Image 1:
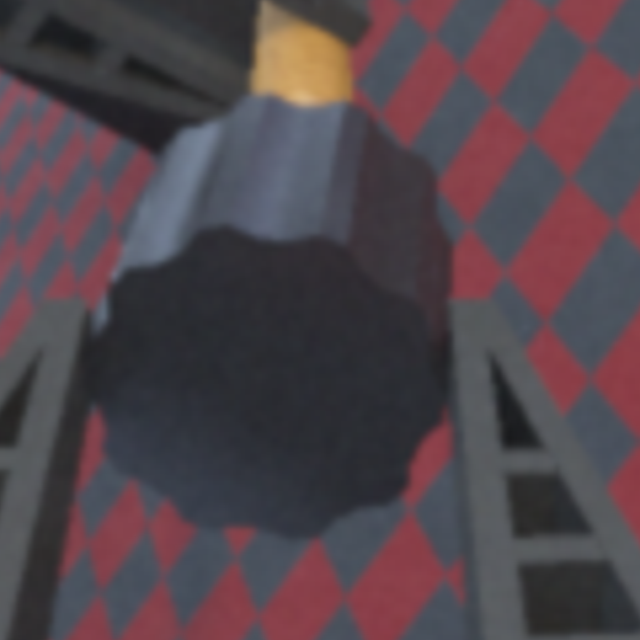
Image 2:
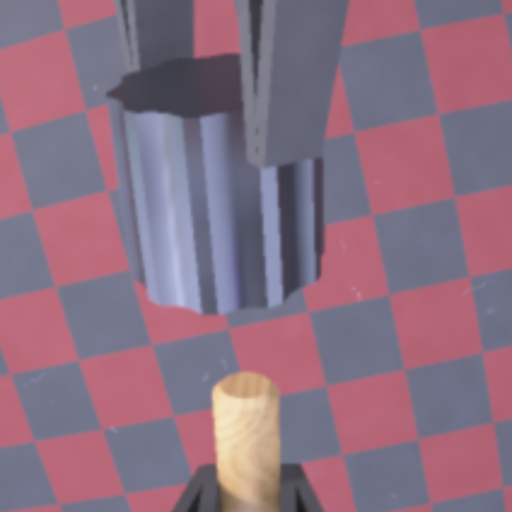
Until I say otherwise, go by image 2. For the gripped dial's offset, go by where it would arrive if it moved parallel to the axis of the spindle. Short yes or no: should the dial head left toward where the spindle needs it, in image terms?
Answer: No

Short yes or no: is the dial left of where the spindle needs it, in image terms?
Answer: Yes

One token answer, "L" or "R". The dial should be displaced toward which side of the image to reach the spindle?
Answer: R

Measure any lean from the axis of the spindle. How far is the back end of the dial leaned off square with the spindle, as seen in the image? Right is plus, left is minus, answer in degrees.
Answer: -2°

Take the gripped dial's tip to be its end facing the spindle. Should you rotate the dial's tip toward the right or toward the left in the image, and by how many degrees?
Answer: Toward the left, 2°

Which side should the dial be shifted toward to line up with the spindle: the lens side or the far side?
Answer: the far side

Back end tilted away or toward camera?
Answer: toward
